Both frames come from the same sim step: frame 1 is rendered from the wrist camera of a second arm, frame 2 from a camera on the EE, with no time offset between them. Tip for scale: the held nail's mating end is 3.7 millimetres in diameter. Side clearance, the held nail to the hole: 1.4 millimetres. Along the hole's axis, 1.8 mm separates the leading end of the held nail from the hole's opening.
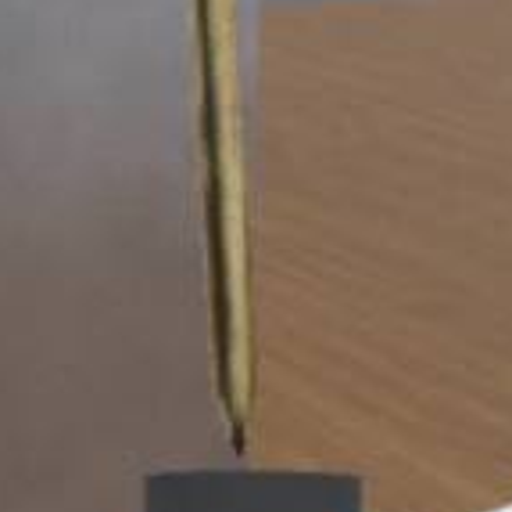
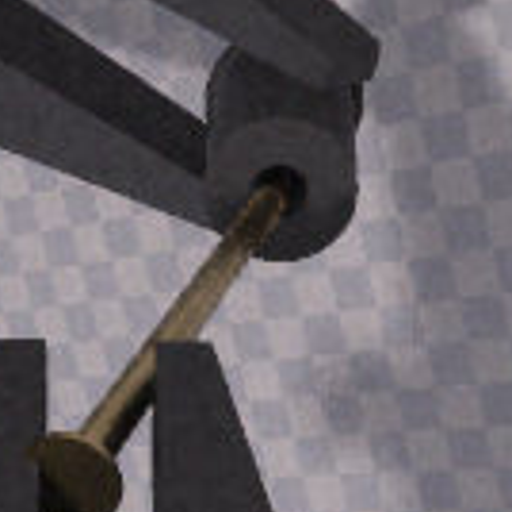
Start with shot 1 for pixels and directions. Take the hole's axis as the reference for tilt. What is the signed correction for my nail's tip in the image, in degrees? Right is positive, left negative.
-4°
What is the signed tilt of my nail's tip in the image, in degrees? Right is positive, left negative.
4°
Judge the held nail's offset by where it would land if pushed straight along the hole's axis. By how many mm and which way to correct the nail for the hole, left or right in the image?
1.2 mm right
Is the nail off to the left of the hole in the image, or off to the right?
It's off to the left.
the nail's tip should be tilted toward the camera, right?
yes
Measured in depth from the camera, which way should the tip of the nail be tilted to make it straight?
Toward the camera
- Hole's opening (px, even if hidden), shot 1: (253, 478)
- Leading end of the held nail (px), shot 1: (239, 456)
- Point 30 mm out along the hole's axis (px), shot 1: (256, 107)
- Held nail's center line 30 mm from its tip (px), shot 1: (215, 66)
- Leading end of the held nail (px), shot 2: (279, 188)
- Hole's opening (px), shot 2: (279, 192)
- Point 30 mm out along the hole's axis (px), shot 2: (275, 310)
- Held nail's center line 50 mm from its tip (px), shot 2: (169, 341)
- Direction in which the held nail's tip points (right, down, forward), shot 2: [0.30, -0.39, 0.87]
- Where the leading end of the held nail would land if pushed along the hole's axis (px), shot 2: (279, 182)
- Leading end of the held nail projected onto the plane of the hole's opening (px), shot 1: (239, 477)
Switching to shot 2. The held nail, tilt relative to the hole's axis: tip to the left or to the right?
Right
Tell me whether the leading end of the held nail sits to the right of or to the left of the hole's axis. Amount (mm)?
Left, 0.1 mm
